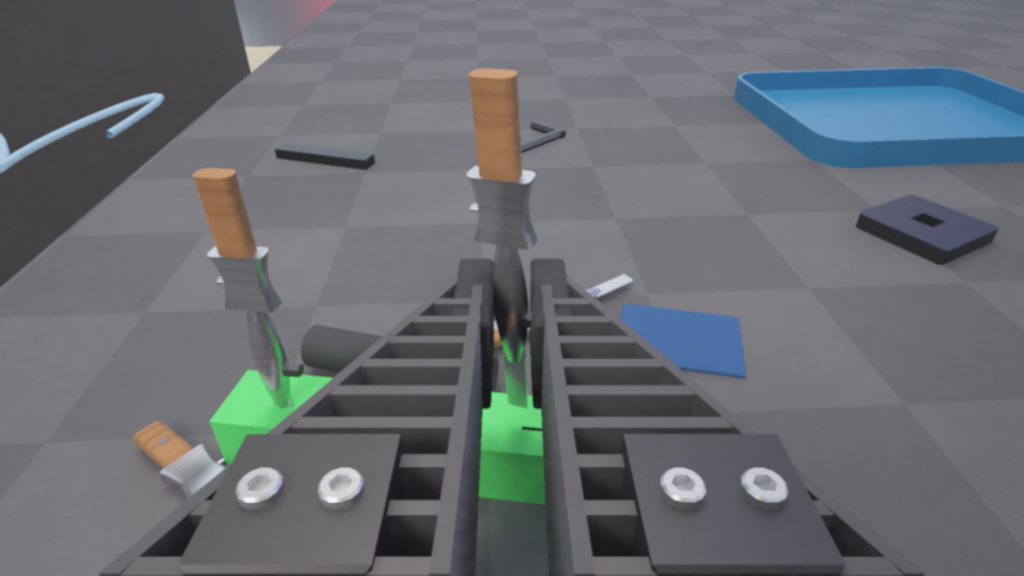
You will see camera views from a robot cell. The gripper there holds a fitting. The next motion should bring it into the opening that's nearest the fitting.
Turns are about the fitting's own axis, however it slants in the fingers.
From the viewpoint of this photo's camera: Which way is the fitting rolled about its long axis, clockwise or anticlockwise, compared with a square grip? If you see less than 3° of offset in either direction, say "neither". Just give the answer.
clockwise

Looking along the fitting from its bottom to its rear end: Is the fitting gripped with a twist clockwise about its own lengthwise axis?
no

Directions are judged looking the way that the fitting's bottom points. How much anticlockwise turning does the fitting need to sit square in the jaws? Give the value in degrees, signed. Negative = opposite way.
+22

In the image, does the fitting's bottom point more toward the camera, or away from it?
away

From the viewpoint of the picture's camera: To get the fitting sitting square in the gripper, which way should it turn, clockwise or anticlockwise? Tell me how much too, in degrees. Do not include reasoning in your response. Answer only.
anticlockwise, 22°
